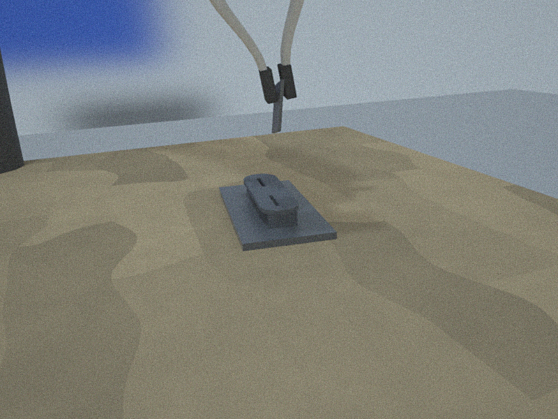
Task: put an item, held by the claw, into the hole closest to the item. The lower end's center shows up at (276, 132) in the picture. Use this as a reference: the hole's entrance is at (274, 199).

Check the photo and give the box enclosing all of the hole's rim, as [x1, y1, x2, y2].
[268, 194, 280, 205]
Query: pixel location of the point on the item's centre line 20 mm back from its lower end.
(278, 101)
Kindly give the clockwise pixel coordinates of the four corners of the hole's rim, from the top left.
(268, 194), (272, 194), (280, 205), (276, 205)
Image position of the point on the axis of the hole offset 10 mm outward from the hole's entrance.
(273, 185)
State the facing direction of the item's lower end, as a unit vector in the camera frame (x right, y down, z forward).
[-0.07, 0.99, 0.08]
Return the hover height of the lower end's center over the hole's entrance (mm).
44.6
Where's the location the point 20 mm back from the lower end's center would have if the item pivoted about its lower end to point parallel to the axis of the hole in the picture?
(274, 101)
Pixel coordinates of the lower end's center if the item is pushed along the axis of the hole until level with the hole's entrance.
(278, 197)
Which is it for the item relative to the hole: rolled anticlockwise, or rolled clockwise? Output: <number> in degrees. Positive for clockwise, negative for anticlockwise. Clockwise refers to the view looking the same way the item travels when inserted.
3
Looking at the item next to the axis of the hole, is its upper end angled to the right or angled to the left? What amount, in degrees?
6° right
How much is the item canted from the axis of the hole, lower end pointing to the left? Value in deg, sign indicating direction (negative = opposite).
6
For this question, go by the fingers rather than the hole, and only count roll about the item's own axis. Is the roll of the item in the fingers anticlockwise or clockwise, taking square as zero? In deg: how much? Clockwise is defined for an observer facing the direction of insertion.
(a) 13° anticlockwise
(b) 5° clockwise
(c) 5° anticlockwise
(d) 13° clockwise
c
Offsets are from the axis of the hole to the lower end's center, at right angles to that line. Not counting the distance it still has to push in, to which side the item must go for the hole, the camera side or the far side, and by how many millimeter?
To the camera side, 4.0 mm.
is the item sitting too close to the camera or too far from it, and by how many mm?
too far from the camera, 4.0 mm
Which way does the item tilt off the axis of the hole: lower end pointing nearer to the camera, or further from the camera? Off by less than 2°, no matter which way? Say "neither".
nearer
